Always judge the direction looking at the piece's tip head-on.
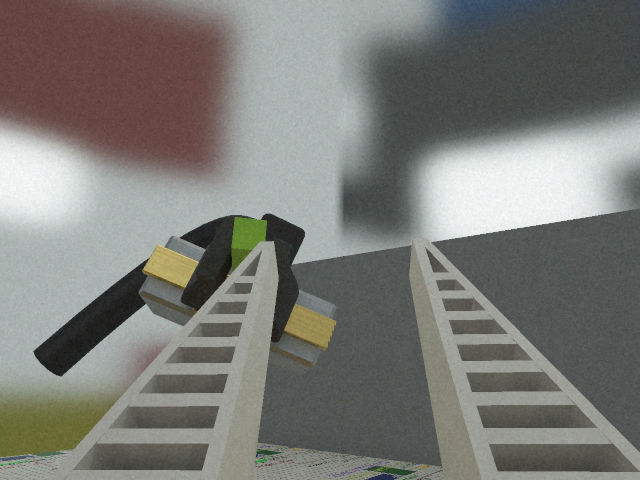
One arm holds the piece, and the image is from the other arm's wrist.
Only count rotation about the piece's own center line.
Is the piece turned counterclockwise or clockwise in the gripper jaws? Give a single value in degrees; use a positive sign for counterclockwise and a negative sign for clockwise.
19
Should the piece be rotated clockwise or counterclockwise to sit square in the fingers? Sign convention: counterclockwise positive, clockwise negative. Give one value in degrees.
-19
